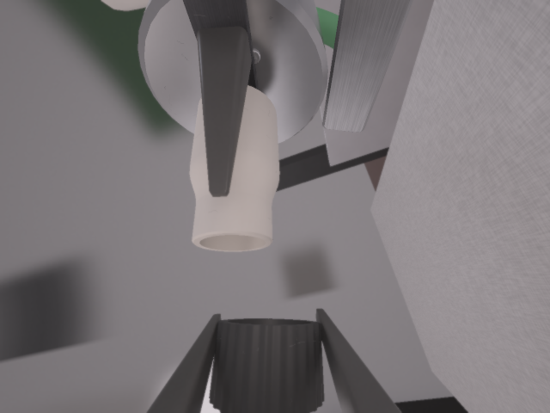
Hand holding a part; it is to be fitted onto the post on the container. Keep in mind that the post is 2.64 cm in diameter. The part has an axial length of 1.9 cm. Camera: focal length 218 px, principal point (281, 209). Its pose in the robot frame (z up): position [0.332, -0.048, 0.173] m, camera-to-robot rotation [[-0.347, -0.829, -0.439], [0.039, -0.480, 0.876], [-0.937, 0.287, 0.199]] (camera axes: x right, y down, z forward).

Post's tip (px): (233, 243)
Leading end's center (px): (270, 321)
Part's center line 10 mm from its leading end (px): (268, 357)
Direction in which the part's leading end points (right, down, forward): [0.02, -0.92, 0.40]
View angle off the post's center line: 76°
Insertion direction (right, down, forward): [-0.05, -0.92, 0.38]
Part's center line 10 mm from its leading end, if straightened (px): (270, 357)
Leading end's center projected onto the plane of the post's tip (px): (268, 248)
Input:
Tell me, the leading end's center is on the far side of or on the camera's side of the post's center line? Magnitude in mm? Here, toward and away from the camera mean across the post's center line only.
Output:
7 mm to the far side
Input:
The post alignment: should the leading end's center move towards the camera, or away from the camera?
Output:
Towards
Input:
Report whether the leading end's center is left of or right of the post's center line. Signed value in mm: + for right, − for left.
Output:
12
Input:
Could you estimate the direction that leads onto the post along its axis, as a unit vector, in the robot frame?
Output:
[0.61, 0.78, -0.15]
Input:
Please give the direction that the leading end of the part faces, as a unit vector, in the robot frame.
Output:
[0.58, 0.79, -0.20]
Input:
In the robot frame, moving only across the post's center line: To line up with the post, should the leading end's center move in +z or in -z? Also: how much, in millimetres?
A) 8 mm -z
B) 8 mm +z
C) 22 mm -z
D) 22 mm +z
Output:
B
